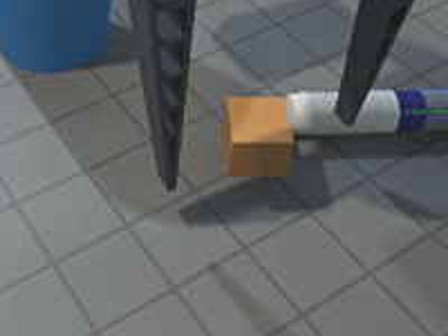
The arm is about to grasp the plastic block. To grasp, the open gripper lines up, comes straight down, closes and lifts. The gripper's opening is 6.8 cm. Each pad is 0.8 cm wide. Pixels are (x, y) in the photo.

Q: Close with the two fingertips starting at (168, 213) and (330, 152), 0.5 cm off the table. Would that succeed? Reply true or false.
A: false
